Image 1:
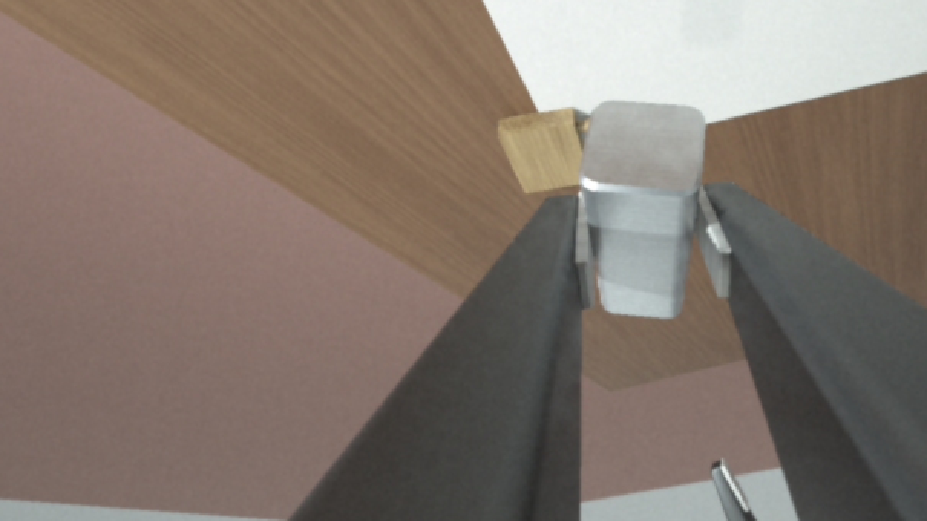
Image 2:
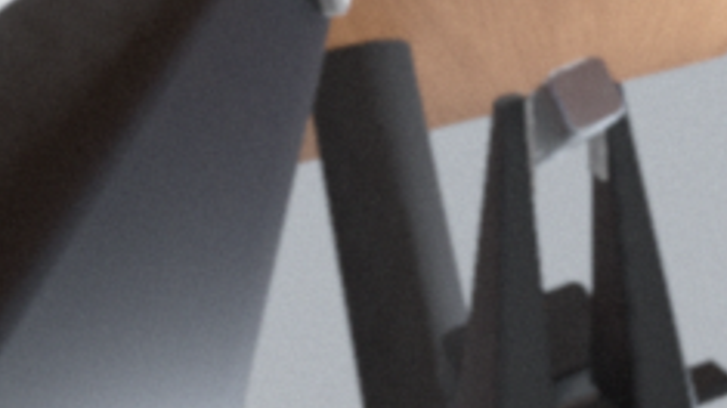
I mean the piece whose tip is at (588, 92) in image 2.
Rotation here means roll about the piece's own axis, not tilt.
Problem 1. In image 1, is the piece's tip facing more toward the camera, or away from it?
away
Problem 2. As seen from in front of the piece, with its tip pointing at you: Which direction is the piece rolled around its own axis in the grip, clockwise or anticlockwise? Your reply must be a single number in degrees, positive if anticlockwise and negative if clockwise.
12
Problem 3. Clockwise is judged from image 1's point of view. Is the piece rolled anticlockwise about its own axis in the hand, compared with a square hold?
no
